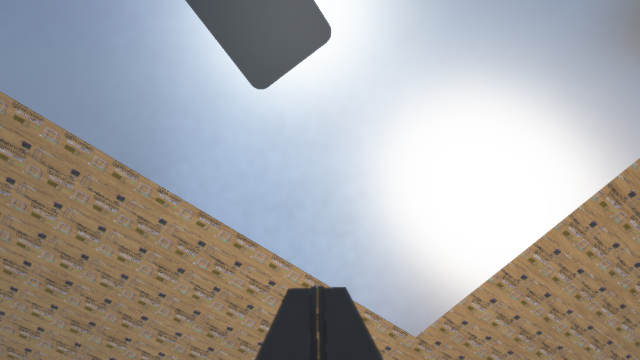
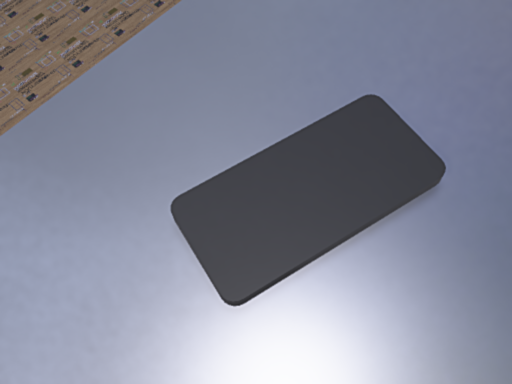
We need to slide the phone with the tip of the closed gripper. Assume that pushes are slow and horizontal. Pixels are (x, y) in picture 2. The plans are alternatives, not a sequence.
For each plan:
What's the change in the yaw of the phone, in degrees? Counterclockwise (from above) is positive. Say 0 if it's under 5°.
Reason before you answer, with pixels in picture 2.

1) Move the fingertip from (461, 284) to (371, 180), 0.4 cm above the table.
Center of mass: (309, 190)
Looking along the push, its line passes 3.1 cm right of the center of mass.
Pushing on the right turns it counterclockwise.
Answer: 19

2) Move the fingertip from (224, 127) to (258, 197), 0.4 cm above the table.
Center of mass: (309, 190)
Looking along the push, its line passes 2.6 cm right of the center of mass.
Pushing on the right turns it counterclockwise.
Answer: 22
